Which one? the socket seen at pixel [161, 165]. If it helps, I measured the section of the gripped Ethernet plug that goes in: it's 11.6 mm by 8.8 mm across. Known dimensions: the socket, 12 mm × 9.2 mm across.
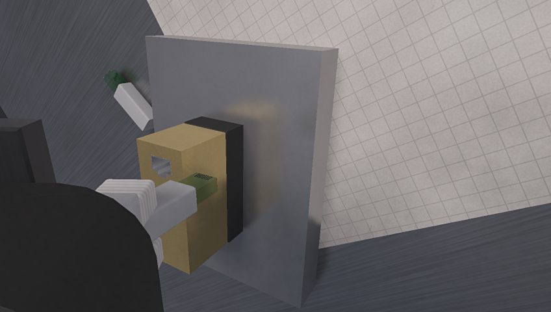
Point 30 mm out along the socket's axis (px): (106, 189)
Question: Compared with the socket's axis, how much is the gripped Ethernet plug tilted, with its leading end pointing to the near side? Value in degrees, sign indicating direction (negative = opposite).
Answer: -1.0
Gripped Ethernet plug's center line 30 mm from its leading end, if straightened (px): (154, 211)
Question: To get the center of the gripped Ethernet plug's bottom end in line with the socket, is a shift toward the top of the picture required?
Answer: Yes
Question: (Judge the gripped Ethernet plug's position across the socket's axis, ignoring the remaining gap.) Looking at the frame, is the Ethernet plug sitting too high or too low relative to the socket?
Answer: Too low
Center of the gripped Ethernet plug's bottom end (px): (207, 181)
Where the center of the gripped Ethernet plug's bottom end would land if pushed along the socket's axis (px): (208, 180)
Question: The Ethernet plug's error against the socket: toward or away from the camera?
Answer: Toward
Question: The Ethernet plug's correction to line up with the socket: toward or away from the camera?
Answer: Away
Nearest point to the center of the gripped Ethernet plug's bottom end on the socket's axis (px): (159, 166)
